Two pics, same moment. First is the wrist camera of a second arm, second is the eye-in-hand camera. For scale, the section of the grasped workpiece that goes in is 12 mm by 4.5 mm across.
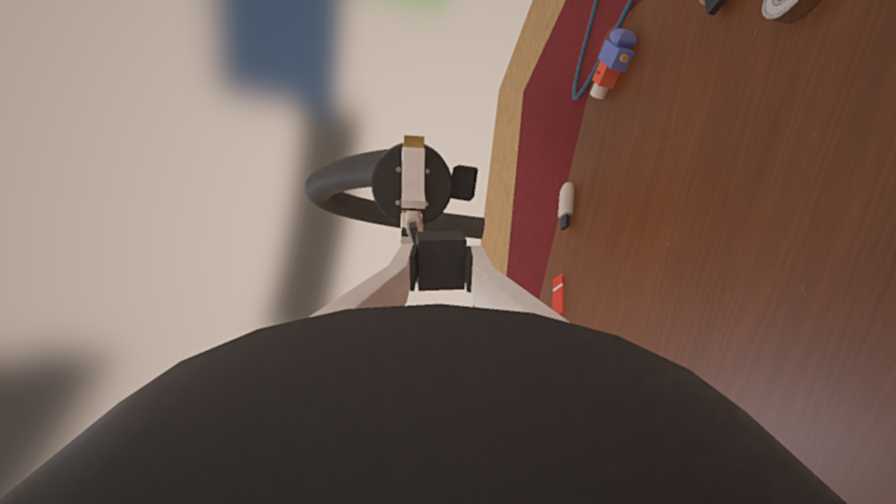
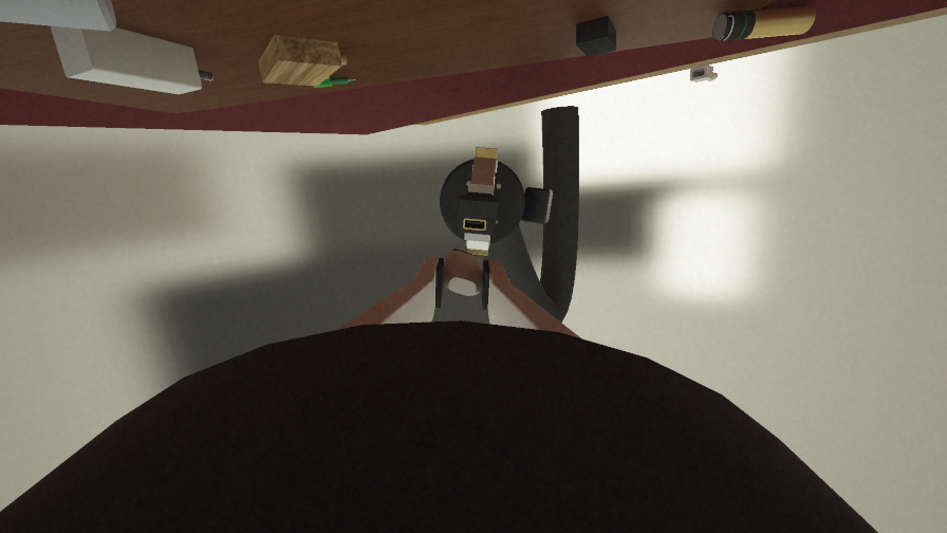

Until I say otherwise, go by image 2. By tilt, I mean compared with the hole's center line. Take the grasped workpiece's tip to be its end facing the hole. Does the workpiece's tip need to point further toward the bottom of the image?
No
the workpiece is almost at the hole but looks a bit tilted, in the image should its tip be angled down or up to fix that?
its tip should be angled up.
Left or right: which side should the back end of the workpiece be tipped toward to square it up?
Left
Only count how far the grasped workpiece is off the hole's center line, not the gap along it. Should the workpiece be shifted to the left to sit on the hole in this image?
No
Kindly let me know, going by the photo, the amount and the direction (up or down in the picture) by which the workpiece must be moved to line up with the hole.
Up, 3.2 mm
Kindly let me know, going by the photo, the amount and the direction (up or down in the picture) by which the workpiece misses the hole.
Down, 3.2 mm
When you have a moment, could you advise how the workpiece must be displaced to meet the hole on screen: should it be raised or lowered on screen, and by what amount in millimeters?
Raised, 3.2 mm
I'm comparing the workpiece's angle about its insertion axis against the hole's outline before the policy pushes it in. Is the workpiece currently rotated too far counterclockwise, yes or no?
No.
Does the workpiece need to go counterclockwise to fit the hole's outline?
Yes
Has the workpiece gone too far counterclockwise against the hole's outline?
No
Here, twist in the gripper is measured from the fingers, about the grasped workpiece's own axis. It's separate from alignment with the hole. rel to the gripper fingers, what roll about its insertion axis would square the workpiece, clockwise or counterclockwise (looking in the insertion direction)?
counterclockwise
